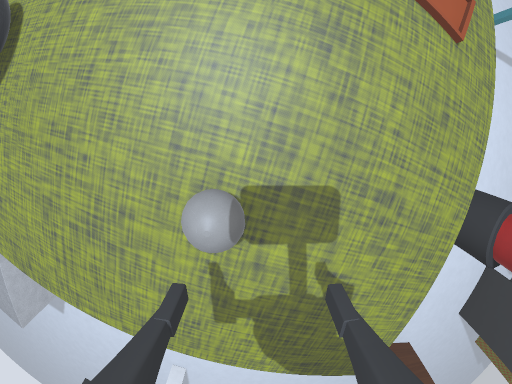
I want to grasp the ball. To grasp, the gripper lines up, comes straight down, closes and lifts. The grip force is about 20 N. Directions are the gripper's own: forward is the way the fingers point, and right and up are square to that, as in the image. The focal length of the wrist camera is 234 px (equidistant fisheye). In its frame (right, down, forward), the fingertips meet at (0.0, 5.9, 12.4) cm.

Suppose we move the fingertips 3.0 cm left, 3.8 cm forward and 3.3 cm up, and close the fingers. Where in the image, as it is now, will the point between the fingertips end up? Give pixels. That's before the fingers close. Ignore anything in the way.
(211, 218)

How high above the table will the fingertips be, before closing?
2.7 cm

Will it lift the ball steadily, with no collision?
Yes

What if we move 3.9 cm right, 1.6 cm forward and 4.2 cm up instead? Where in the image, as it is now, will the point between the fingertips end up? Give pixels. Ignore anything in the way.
(325, 216)

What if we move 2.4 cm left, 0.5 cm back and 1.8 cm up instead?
(210, 272)

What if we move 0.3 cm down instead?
(256, 299)

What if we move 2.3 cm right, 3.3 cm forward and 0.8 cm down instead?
(289, 274)

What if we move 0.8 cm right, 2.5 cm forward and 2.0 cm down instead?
(267, 295)
